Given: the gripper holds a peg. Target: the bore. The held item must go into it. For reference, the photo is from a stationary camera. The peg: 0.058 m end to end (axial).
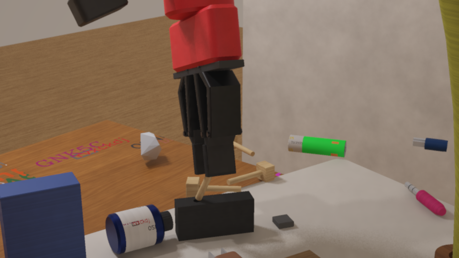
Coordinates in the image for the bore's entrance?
(196, 200)
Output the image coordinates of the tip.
(198, 198)
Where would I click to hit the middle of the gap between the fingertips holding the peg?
(215, 173)
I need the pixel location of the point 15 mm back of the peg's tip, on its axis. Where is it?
(203, 187)
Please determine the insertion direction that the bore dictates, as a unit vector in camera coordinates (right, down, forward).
[0.00, 0.94, 0.34]
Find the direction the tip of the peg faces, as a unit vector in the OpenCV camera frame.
[-0.34, 0.73, 0.59]
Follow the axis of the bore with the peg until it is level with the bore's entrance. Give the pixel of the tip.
(198, 199)
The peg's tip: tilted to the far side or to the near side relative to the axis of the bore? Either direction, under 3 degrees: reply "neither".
far side
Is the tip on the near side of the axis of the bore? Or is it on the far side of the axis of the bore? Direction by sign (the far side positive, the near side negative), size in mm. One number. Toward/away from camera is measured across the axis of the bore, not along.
2
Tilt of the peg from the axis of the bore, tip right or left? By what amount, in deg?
19 degrees left
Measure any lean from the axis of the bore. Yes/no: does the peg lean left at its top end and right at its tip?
no
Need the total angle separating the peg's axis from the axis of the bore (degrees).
27
